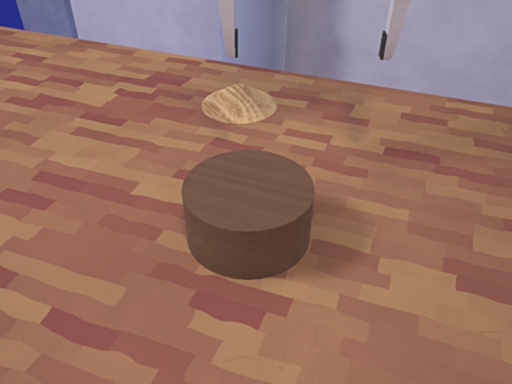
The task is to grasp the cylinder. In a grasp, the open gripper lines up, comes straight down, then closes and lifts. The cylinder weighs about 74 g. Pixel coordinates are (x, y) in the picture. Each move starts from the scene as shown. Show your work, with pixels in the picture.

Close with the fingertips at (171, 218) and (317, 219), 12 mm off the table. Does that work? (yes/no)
Way in: clear.
The fingers overlap it by 21 mm from their tips.
Width at the pads: 68 mm
Once gripped, the pads press on it head-on.
Weight: about 74 g
Center of mass: (248, 210), 2 mm horizontally from the middle of where it's gripped
The pads can hold that.
Answer: yes

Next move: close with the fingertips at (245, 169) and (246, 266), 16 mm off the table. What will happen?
Way in: clear.
The fingers overlap it by 17 mm from their tips.
Width at the pads: 68 mm
Once gripped, the pads press on it head-on.
Weight: about 74 g
Center of mass: (248, 210), 1 mm horizontally from the middle of where it's gripped
The pads can hold that.
Answer: It's held firmly, and lifts cleanly.

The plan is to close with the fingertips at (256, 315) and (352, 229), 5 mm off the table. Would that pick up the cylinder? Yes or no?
Way in: clear.
Between the pads: nothing. They close 6 mm to the side of it.
Answer: No
